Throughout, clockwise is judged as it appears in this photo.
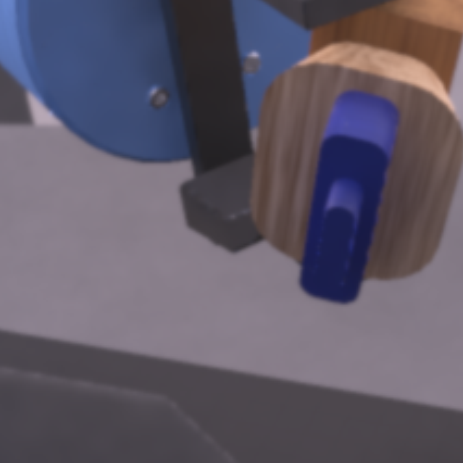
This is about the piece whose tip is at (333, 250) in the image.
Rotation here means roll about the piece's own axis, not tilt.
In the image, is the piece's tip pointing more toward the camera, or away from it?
toward
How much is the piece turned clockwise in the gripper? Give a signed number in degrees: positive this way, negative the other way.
13
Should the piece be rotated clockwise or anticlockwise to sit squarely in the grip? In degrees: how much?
13 deg anticlockwise
